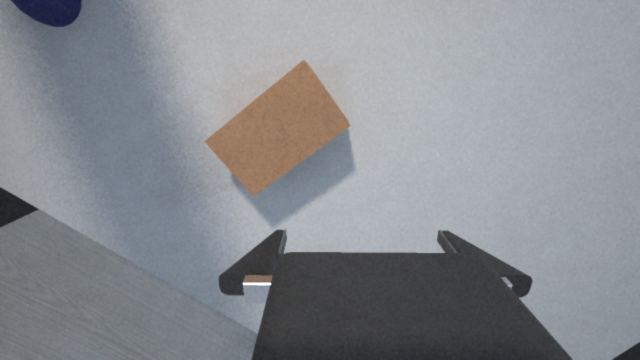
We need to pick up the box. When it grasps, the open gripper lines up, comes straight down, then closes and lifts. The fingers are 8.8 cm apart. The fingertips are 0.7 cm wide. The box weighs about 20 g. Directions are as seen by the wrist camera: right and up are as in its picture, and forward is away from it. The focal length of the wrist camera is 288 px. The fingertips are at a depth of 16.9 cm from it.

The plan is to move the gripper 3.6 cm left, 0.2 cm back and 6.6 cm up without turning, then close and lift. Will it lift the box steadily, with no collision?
Yes

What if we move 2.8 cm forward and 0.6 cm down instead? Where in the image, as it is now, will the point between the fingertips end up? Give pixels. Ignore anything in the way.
(355, 236)

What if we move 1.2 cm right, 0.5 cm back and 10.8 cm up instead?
(383, 46)

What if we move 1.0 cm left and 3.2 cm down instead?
(344, 289)

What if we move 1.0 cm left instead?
(344, 234)

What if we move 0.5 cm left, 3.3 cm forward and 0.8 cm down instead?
(348, 237)
